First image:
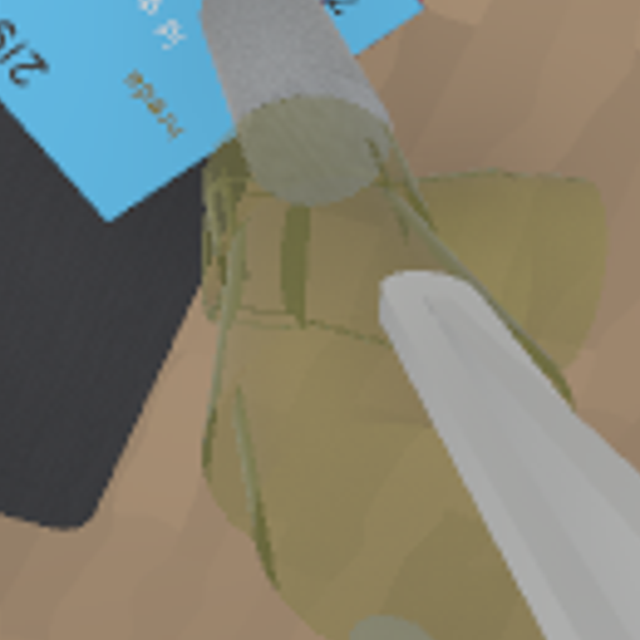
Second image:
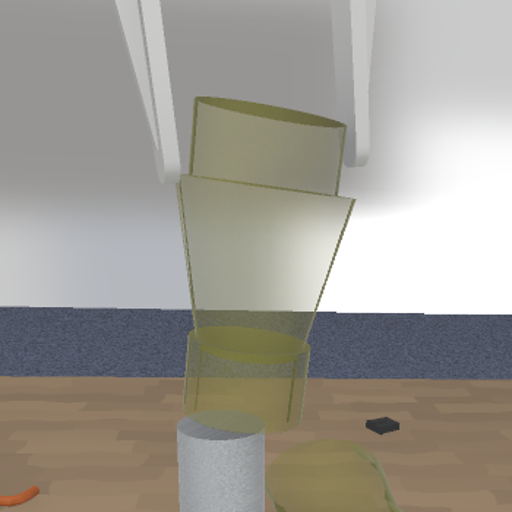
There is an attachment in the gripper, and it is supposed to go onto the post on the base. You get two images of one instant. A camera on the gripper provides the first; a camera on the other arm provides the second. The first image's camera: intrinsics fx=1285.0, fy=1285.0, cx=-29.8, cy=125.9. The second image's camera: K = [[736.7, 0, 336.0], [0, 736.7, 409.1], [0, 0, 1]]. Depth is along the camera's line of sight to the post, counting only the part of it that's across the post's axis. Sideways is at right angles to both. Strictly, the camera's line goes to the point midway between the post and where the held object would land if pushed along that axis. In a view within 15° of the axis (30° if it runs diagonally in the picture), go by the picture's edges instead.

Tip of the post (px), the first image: [317, 142]
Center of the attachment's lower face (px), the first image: [302, 179]
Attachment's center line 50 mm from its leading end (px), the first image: [363, 376]
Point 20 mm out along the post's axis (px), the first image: [342, 196]
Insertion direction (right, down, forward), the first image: [0.04, -0.43, 0.90]
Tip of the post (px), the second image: [221, 424]
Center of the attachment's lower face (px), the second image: [242, 413]
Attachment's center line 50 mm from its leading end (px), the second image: [260, 239]
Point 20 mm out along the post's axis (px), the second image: [220, 358]
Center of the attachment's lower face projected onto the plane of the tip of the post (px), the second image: [242, 425]
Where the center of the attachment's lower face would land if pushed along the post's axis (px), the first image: [298, 170]
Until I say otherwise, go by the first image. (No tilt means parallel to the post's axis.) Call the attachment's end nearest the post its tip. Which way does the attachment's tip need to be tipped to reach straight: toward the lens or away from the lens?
Away from the lens, by 5.4°.
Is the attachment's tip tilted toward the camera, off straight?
Yes.
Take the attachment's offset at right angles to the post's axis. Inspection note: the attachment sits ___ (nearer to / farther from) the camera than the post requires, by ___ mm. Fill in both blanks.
Farther from, 4 mm
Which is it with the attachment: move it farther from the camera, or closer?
Move it closer to the camera, 4 mm.
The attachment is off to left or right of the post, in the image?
Left
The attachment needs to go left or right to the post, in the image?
Right
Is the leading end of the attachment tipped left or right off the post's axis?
Right
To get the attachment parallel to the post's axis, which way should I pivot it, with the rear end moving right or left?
Right
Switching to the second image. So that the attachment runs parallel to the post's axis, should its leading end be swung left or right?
Right
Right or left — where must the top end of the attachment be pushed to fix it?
It must be pushed to the left.
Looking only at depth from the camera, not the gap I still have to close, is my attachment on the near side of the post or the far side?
It's on the near side.
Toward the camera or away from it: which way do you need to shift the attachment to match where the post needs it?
Away
